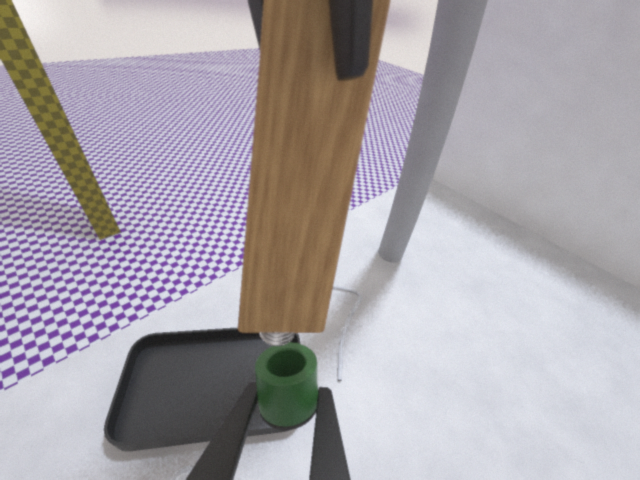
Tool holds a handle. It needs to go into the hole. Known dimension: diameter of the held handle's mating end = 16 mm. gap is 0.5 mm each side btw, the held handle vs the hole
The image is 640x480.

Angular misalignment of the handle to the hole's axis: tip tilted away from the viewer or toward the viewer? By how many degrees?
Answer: 19 deg away
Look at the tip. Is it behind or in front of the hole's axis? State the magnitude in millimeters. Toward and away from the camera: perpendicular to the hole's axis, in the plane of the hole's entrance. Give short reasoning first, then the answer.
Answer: Tip at (277, 331), hole at (286, 361)
Gap along the axis ≈ 11.8 mm
Pushed straight in, it lands at (278, 353)
Its miss has a component of 8.5 px away from the viewer
Scale that way ≈ 1.51 px/mm
Offset = 8.5 / 1.51 = 5.6 mm
=> 5.6 mm behind
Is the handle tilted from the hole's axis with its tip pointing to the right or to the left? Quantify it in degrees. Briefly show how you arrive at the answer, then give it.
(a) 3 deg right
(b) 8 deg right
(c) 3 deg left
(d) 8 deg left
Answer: Tip at (277, 331)
50 mm back along its center line: (289, 239)
If it were straight, that would be at (269, 221)
The difference has a component of 18.1 px to the right
At about 2.75 px/mm, that's 18.1 / 2.75 = 6.6 mm
Its back end leans asin(6.6 / 50) = 8° that way, so its tip points to the left
=> d
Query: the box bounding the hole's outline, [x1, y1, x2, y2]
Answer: [266, 348, 305, 375]
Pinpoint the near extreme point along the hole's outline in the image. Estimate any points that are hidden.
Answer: (287, 375)
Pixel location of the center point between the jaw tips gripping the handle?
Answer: (308, 93)
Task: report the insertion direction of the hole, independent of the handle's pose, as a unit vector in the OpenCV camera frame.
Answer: [0.01, 0.95, 0.31]
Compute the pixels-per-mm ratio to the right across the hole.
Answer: 2.3
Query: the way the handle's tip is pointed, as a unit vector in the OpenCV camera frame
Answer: [-0.17, 0.81, 0.57]
